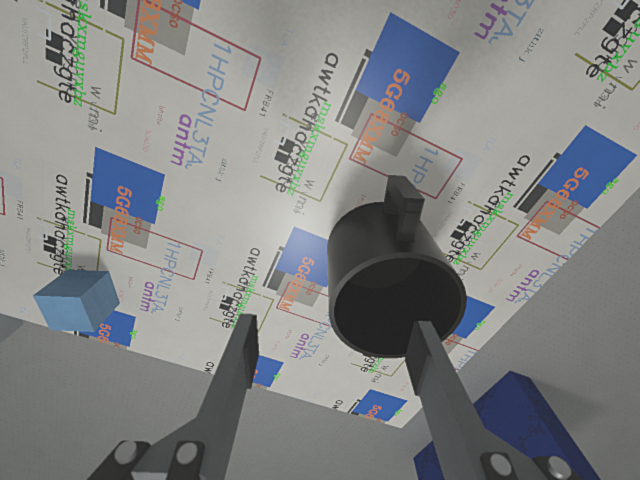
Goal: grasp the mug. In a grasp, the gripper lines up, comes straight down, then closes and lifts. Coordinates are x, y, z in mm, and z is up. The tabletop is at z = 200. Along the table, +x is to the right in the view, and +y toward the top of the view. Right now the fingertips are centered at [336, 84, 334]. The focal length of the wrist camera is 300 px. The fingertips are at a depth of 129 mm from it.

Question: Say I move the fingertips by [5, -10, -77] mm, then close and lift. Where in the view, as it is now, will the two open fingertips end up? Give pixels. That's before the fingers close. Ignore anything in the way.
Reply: [288, 259] and [384, 264]

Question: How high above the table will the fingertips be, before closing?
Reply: 57 mm

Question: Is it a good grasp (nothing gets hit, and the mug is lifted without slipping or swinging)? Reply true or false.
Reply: true
